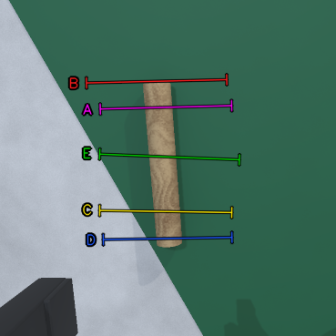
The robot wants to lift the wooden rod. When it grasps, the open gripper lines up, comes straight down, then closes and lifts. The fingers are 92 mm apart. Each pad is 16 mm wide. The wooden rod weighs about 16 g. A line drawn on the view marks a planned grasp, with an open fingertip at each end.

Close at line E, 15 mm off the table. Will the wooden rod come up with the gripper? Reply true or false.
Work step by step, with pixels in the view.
Open fingertips: (99, 154) and (239, 159)
Way in: clear.
The fingers overlap it by 2 mm from their tips.
They meet a corner or a slope.
That's too steep for friction to hold.
Answer: false
